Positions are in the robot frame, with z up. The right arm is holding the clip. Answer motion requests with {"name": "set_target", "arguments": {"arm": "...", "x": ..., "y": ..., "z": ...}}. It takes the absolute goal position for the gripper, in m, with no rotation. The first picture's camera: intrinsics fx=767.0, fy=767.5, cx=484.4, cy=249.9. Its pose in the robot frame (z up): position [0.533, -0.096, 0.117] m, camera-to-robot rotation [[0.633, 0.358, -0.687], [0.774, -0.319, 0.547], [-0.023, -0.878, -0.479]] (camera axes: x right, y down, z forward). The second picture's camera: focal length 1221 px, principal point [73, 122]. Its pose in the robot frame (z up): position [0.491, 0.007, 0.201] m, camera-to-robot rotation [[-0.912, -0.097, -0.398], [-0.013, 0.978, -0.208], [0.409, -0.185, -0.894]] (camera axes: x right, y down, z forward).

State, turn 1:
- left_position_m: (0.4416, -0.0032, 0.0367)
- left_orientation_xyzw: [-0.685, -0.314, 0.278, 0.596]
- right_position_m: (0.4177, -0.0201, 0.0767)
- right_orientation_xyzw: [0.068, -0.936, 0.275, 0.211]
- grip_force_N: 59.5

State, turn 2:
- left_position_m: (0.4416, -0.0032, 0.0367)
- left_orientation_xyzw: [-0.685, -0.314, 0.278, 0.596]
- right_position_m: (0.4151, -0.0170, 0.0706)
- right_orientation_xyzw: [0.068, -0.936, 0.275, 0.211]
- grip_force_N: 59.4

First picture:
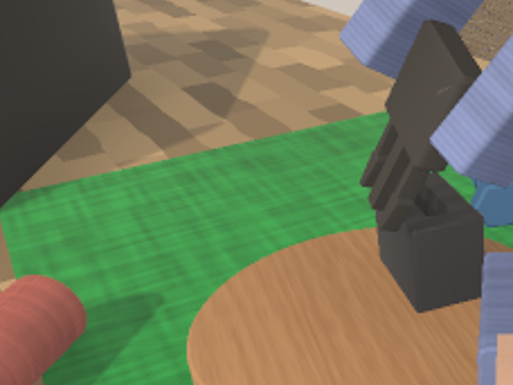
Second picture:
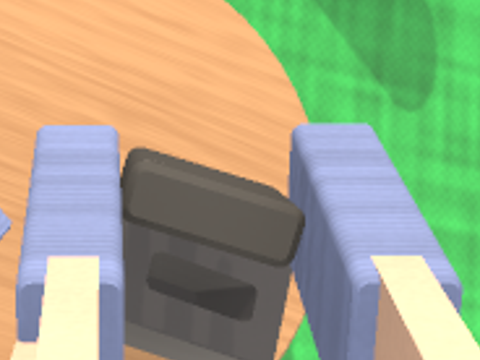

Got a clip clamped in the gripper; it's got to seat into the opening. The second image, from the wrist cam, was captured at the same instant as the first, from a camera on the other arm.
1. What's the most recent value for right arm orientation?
[0.068, -0.936, 0.275, 0.211]

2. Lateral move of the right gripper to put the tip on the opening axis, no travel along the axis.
{"name": "set_target", "arguments": {"arm": "right", "x": 0.4102, "y": -0.0018, "z": 0.0706}}
